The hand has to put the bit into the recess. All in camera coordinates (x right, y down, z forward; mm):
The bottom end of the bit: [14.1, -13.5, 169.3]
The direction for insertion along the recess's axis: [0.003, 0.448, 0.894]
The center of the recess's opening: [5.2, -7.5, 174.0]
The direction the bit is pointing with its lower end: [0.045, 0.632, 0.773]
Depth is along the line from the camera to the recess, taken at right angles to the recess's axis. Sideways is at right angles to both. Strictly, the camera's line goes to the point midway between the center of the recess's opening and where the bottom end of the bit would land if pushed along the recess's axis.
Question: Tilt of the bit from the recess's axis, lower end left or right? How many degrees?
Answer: right, 4 deg
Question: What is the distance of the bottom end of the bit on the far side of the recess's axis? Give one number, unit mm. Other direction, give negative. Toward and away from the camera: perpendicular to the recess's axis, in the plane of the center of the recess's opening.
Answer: 4.2
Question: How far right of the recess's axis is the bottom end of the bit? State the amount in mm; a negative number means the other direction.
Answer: 8.5
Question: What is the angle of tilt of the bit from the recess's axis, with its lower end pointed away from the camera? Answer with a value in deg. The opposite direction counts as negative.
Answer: -12
